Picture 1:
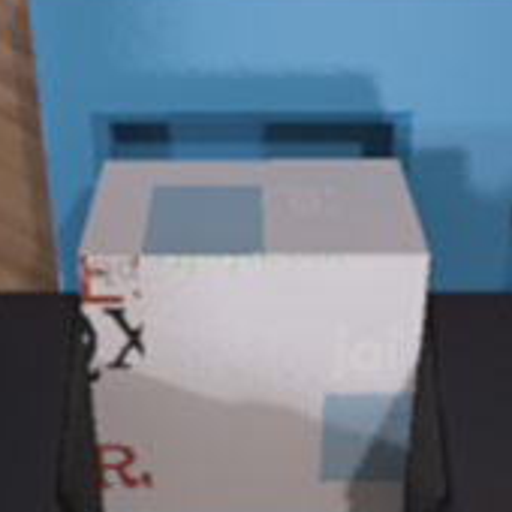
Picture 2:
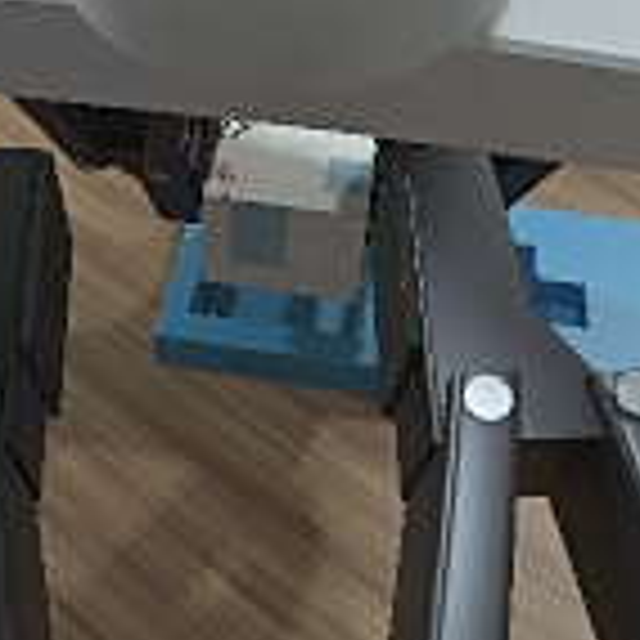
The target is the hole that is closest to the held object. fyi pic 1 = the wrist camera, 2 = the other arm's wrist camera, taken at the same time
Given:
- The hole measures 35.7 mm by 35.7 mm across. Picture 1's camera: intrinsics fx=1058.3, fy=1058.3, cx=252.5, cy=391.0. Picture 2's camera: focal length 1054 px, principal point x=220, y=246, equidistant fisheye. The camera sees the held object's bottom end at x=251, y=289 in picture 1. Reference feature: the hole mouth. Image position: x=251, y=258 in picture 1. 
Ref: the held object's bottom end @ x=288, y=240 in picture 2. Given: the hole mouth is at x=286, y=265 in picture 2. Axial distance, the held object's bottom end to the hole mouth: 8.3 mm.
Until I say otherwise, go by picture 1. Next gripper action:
It's lined up and straight, so guide it straight in.
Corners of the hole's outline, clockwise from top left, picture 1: x=106, y=127, x=397, y=126, x=378, y=372, x=125, y=373
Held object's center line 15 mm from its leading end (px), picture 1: x=252, y=352
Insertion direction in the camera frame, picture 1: [0.00, -0.55, 0.84]
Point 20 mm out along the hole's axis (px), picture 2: x=291, y=200
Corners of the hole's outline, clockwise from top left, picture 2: x=225, y=208, x=367, y=226, x=354, y=330, x=197, y=308
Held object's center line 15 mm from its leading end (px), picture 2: x=292, y=190
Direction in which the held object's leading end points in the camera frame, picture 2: [-0.02, 0.73, 0.68]
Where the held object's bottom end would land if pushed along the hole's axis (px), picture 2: x=286, y=266
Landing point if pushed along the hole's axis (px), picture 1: x=251, y=259
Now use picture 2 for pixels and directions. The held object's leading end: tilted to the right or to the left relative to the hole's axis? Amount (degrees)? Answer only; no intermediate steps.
0.2° left
